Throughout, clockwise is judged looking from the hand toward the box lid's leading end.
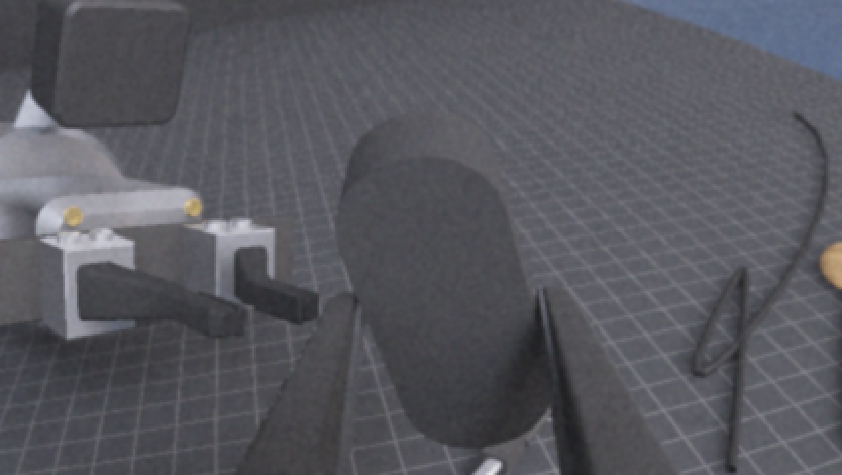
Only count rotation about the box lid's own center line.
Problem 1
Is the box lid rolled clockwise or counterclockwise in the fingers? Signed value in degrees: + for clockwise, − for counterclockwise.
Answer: -14
